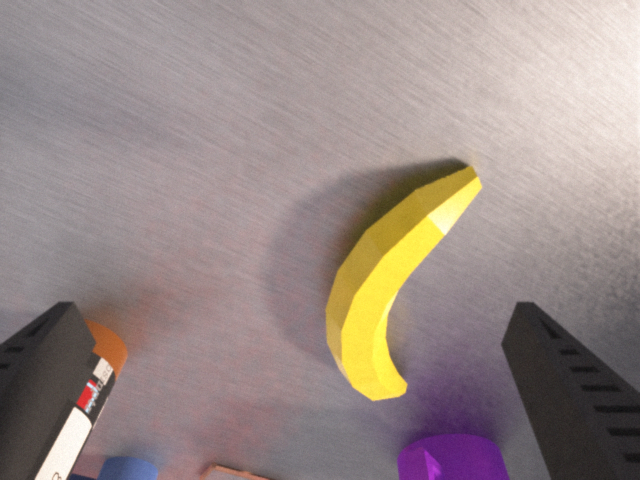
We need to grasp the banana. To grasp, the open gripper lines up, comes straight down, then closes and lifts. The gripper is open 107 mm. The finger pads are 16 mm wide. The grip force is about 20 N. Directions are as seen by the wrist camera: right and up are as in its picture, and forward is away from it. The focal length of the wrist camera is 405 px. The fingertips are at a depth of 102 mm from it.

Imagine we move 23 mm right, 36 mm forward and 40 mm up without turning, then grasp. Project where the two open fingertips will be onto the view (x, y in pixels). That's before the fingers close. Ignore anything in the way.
(212, 186) and (527, 183)

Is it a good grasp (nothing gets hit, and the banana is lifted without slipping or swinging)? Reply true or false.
false

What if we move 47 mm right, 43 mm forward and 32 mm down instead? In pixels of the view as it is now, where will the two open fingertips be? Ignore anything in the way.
(284, 388) and (586, 390)

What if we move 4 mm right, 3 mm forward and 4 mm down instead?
(108, 334) and (519, 336)

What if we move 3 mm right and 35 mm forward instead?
(154, 302) and (469, 302)

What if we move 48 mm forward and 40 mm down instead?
(159, 402) and (447, 405)

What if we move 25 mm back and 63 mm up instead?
(12, 29) and (570, 17)

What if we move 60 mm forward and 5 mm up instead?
(171, 280) and (438, 280)

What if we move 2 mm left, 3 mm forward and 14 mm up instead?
(87, 268) and (496, 268)
